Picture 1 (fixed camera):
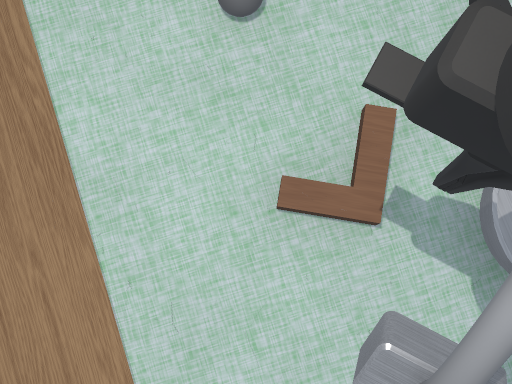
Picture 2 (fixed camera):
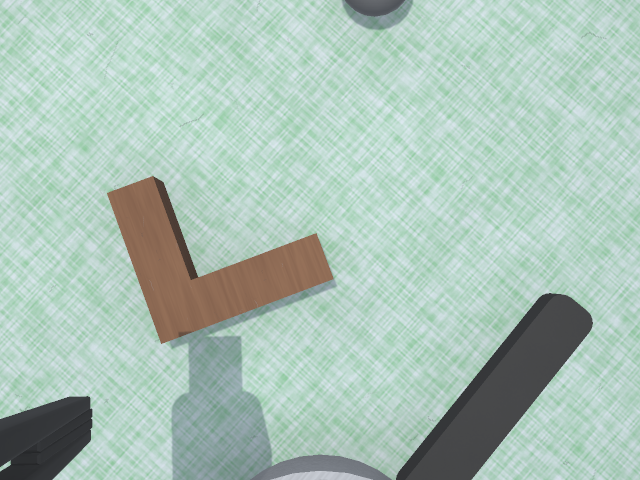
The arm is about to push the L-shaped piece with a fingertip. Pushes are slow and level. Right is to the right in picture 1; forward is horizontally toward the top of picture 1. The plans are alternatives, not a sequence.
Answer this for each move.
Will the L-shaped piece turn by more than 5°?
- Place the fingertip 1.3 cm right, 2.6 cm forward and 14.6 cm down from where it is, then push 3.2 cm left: No.
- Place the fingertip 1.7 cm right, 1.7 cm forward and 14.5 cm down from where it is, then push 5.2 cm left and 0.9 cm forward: No.
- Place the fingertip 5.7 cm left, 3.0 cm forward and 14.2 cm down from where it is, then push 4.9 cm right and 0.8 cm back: No.
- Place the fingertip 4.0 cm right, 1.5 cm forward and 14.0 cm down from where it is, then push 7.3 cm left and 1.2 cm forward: No.
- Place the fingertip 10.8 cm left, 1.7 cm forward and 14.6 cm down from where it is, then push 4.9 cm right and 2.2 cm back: Yes.
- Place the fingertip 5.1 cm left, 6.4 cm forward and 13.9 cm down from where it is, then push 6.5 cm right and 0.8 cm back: Yes.
